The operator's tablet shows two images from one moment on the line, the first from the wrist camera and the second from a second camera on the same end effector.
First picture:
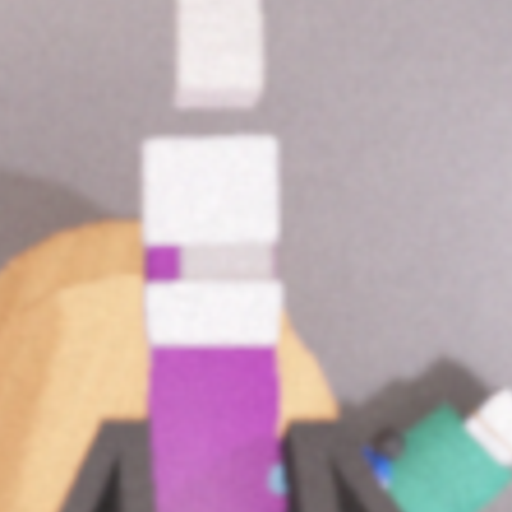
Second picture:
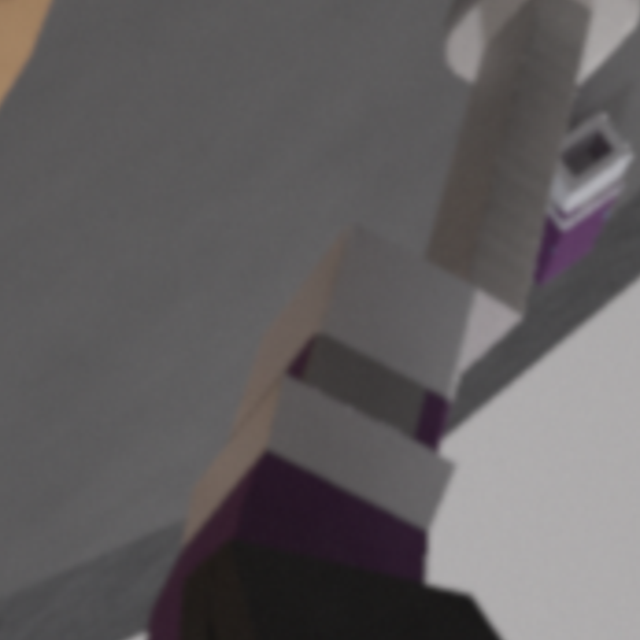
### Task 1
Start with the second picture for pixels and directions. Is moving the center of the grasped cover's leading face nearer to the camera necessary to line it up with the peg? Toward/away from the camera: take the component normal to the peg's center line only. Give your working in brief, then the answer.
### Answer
The second picture: leading end at [368, 314], peg at [459, 332]
The first picture: leading end at [205, 157], peg at [216, 97]
Let g be the gap along the axis, d the offset away from the second picture's camera, and s the offset to the right in the second picture
s ≈ -6.4 mm
In the second picture it looks 0.0 mm out along the axis: 0.69 g + 0.73 d + 0.02 s = 0.0
In the first picture it looks 5.9 mm out along the axis: 0.91 g - 0.1 d - 0.4 s = 5.9
Solving: g = 3.3 mm, d = -3.0 mm
So: No
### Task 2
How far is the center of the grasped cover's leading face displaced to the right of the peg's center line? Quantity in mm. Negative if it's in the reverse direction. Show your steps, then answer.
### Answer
Leading end at [368, 314], peg at [459, 332]
Gap along the axis ≈ 3.4 mm
Pushed straight on, it lands at [378, 281]
Its miss has a component of 92.0 px to the left
Scale that way ≈ 14.42 px/mm
Offset = 92.0 / 14.42 = 6.4 mm
So: -6.4
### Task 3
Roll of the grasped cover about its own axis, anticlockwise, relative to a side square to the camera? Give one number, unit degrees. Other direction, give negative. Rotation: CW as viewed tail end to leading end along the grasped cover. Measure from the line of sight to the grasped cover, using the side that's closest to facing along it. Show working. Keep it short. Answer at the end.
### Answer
Across its leading end, its midline runs from [304, 280] to [432, 347]
Square to the camera, that would run from [296, 295] to [440, 332]
So it's rolled about 18° clockwise
So: -18
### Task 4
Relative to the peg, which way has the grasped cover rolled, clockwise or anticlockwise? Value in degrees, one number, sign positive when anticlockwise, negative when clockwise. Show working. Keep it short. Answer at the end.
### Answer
Across its leading end, its midline runs from [304, 280] to [432, 347]
Matched to the peg, that would run from [306, 277] to [428, 350]
So it's rolled about 4° anticlockwise
So: +4
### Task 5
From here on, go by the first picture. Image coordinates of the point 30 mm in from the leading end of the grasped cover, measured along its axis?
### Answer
[210, 437]
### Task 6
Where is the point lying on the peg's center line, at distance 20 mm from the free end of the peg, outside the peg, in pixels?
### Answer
[220, 292]
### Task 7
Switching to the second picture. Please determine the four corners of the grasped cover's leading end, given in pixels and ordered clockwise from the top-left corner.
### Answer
[352, 217], [484, 288], [383, 402], [259, 338]
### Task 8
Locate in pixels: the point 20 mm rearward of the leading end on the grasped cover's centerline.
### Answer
[305, 526]
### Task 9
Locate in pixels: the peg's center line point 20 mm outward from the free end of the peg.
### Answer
[405, 541]
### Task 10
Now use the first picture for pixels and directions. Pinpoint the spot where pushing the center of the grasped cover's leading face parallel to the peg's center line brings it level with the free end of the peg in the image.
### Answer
[205, 126]
